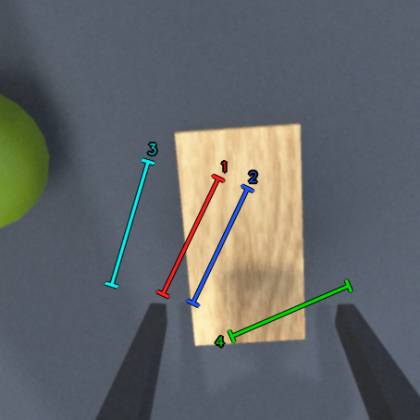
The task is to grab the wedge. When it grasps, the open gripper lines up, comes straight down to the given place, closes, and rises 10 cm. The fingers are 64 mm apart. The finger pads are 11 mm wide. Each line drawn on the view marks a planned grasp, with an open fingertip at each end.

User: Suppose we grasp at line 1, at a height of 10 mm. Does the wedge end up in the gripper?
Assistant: No
